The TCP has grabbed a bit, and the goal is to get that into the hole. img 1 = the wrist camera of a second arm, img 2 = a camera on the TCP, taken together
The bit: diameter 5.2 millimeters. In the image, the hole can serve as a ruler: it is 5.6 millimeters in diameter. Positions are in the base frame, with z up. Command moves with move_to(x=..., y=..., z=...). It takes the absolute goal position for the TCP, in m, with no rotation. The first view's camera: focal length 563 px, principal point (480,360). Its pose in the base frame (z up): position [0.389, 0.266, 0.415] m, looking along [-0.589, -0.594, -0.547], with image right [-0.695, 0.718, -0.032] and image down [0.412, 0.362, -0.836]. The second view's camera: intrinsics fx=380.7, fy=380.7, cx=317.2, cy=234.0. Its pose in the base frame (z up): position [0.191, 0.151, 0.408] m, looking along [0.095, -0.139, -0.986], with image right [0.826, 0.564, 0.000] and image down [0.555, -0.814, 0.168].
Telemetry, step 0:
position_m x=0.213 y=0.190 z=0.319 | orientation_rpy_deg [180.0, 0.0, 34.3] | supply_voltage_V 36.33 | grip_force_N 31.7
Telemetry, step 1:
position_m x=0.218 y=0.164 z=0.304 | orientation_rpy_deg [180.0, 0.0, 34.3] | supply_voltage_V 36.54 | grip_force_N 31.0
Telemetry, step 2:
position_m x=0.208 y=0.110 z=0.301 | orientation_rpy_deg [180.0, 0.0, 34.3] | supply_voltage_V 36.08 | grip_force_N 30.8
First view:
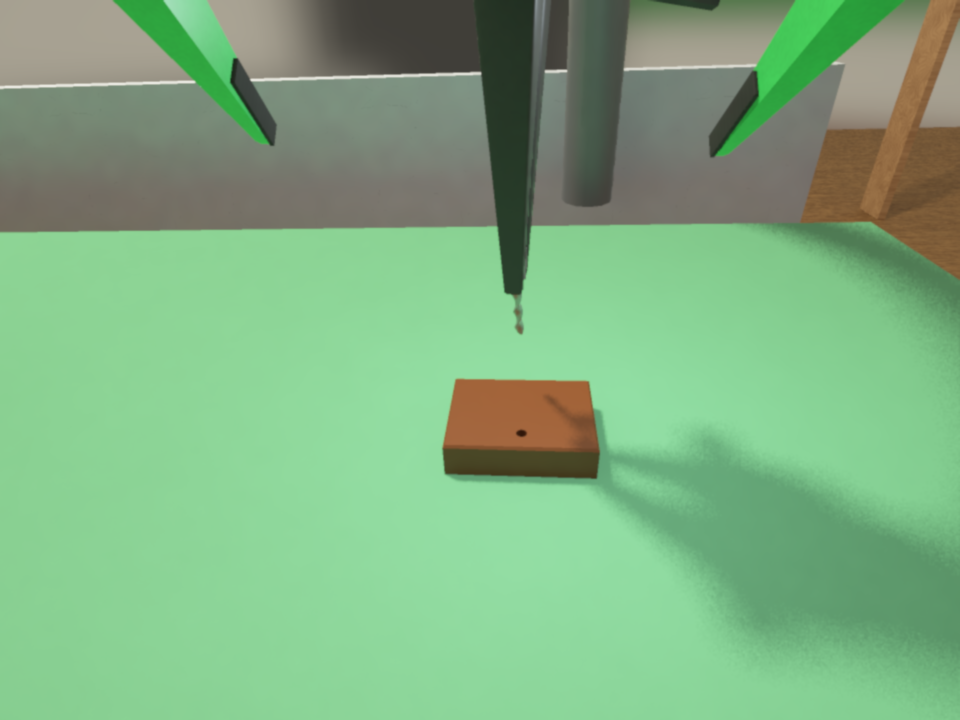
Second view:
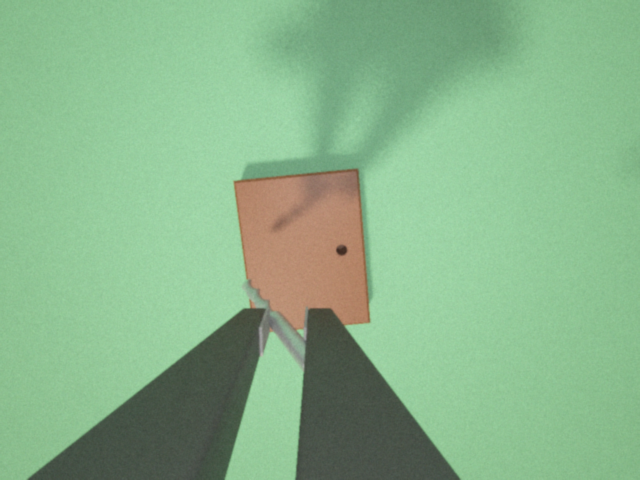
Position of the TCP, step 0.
x=0.213 y=0.190 z=0.319
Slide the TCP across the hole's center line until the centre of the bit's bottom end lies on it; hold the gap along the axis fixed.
move_to(x=0.237, y=0.137, z=0.301)
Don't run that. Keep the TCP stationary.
move_to(x=0.208, y=0.110, z=0.301)
